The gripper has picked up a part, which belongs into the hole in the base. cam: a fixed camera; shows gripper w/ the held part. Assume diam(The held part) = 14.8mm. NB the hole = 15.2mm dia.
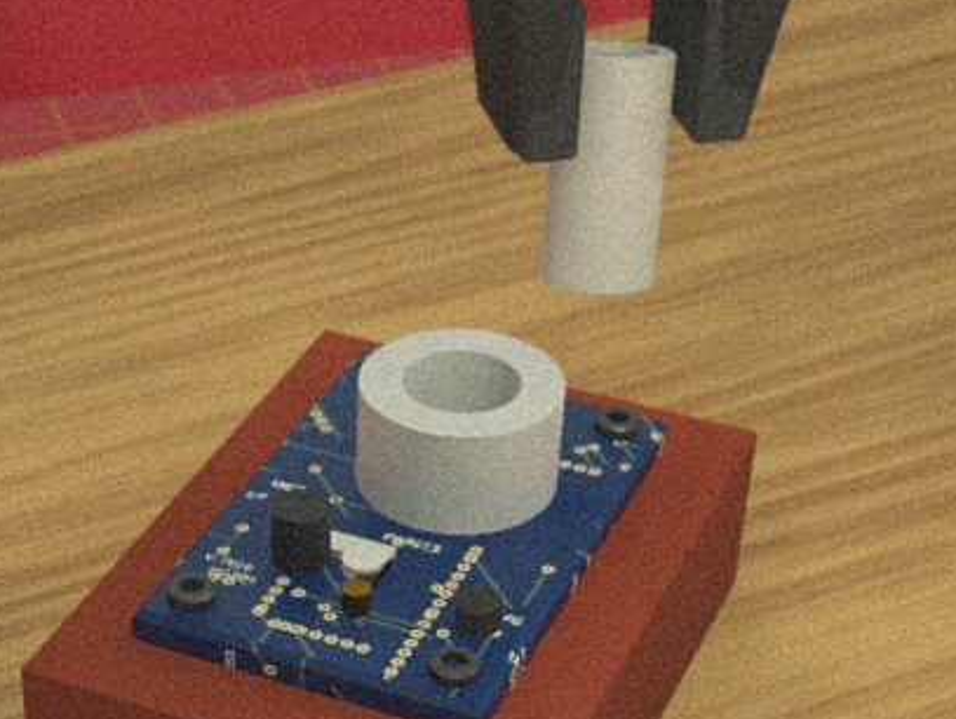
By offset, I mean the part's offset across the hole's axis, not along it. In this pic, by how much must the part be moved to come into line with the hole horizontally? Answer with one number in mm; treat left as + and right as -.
+16 mm
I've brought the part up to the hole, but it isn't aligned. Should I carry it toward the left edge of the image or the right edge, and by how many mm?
The left edge, 16 mm
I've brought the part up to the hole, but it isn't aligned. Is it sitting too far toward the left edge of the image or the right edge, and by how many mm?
The right edge, 16 mm
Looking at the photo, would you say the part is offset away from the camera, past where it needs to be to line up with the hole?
Yes
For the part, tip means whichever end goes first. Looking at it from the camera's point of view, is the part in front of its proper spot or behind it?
behind
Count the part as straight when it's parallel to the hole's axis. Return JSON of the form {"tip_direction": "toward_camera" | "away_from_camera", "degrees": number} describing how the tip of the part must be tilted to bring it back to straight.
{"tip_direction": "away_from_camera", "degrees": 16}
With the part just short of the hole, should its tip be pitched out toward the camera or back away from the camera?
Back away from the camera
